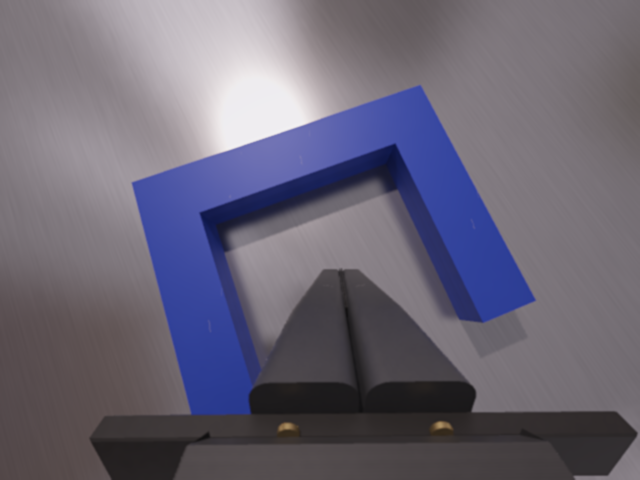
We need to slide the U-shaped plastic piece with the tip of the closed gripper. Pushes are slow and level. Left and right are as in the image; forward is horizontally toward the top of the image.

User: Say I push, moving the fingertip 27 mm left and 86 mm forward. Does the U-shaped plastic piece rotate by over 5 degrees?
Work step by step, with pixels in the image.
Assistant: The push goes from [340, 283] to [288, 122].
In the image, it goes mostly up.
The center of mass is at [314, 218].
The push's line passes through the center of mass.
Pushing up, through the center of mass, slides it with almost no turn.
Answer: No

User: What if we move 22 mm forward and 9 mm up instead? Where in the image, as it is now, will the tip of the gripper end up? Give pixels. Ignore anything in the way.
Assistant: [340, 234]
